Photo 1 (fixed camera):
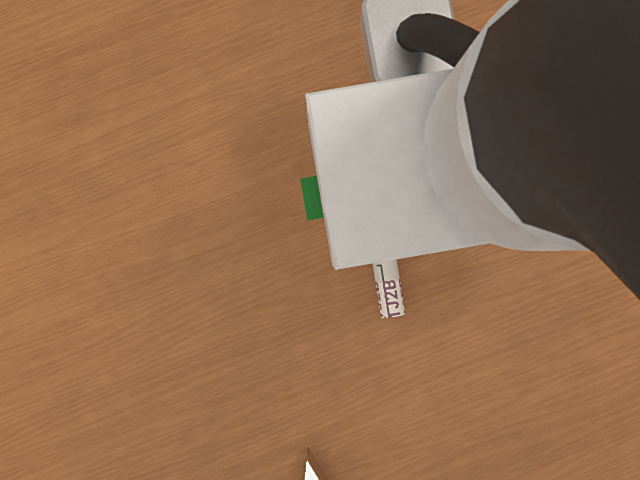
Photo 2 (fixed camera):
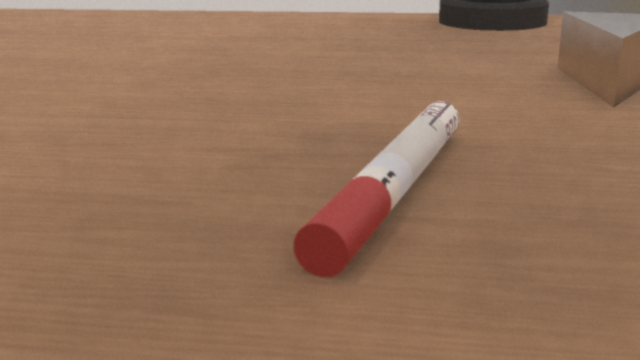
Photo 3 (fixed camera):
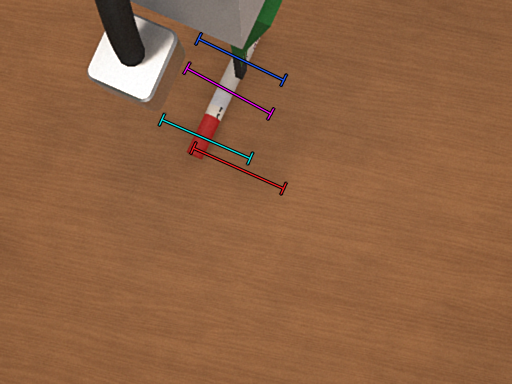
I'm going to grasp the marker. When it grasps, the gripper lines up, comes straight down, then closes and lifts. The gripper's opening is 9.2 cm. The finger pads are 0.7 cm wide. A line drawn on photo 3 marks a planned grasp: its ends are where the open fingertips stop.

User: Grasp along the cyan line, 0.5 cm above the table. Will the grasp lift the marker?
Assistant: Yes
